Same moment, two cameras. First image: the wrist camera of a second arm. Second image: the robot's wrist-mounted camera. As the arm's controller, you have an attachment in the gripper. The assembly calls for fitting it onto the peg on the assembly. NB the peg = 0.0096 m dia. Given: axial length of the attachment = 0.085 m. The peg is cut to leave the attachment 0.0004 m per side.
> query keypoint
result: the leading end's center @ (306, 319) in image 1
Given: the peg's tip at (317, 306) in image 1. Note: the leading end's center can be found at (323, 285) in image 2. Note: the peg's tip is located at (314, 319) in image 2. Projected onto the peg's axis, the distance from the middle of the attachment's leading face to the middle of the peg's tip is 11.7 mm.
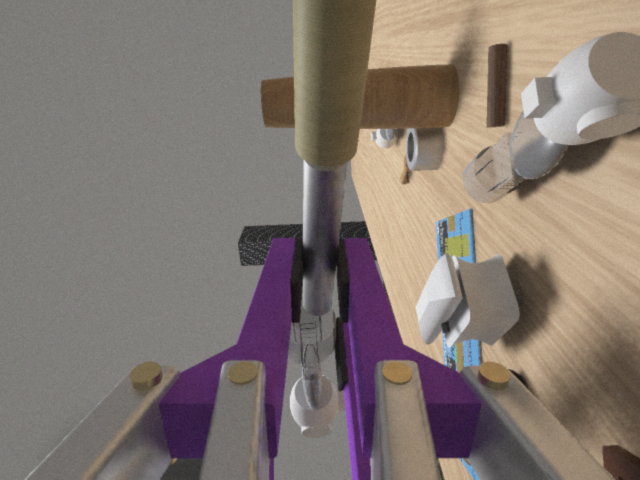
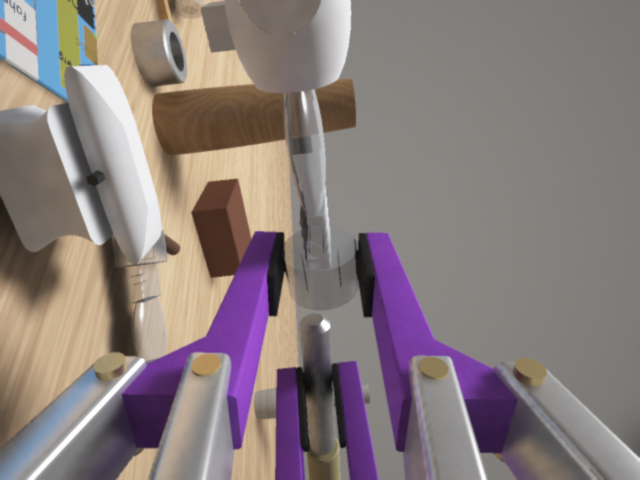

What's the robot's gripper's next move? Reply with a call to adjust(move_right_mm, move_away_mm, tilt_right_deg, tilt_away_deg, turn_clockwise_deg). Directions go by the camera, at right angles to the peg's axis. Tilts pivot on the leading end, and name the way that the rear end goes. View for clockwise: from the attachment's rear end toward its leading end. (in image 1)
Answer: adjust(3.5, -1.4, -4, 5, 0)
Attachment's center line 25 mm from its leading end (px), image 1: (310, 354)
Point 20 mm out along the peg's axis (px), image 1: (315, 333)
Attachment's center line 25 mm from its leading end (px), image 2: (314, 214)
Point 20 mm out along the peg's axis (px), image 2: (310, 265)
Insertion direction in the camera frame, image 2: [0.04, 0.86, 0.51]
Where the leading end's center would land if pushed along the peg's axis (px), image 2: (325, 315)
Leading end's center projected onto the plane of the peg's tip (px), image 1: (307, 302)
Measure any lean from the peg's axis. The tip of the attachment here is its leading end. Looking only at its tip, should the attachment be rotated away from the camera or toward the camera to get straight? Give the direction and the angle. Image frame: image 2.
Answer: Toward the camera, 5°
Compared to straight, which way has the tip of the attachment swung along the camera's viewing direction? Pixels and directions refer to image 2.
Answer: Away from the camera
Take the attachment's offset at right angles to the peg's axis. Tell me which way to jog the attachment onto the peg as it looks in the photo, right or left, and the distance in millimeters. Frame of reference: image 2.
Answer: Left, 3.5 millimeters
